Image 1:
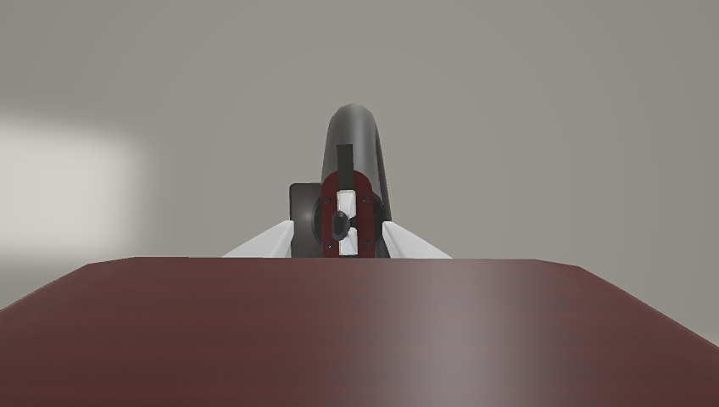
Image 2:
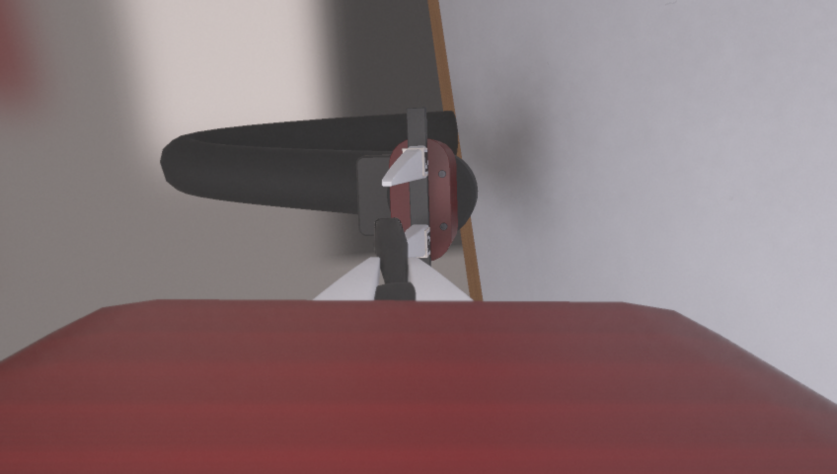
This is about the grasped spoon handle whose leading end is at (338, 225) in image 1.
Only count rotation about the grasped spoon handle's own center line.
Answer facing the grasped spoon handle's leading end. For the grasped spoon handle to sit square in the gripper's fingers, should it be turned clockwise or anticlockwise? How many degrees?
5 deg anticlockwise
